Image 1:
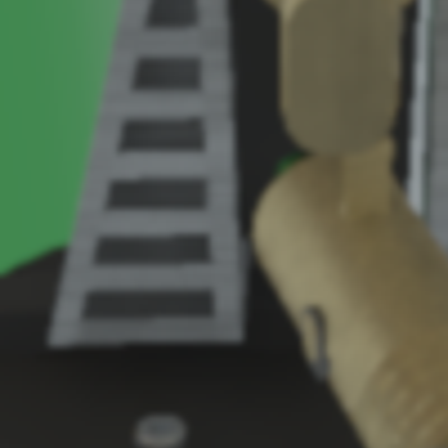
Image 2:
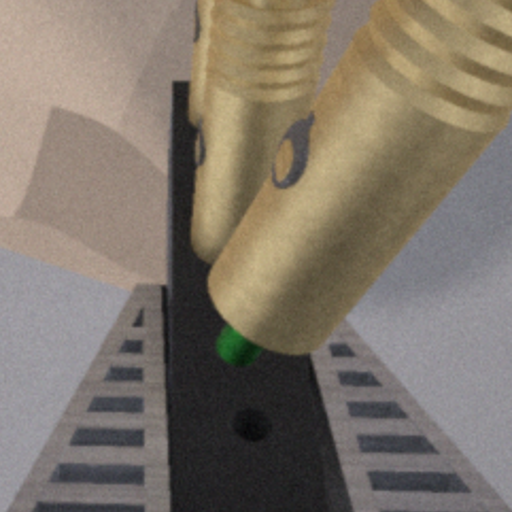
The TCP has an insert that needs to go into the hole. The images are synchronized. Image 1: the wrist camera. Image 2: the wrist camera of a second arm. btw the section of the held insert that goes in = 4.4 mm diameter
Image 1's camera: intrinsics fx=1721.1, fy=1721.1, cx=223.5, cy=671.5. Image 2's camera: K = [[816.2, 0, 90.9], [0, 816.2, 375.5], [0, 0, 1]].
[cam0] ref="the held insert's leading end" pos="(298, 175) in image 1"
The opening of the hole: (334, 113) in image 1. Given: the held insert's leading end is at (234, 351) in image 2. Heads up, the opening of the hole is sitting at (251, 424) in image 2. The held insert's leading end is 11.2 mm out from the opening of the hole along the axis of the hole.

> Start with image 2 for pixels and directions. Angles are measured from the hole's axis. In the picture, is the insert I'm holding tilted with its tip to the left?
Yes
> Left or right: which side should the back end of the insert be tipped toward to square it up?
Left
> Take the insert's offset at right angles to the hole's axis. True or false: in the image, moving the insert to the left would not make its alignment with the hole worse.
False
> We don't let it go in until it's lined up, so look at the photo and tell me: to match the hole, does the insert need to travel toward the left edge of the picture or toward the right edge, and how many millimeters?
Toward the right edge, 3.2 mm
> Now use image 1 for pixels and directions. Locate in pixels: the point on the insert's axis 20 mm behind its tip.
(380, 304)
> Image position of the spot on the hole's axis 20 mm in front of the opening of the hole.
(333, 239)
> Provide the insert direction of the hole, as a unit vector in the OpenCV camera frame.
[0.05, -0.74, 0.67]
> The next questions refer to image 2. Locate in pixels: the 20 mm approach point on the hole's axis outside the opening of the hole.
(279, 292)
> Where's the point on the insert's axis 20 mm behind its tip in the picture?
(341, 201)
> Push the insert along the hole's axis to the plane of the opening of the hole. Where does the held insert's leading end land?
(223, 419)
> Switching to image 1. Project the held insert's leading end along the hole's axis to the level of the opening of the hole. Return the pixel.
(300, 107)
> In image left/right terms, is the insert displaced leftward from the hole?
Yes
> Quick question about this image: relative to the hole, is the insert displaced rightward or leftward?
It's displaced leftward.
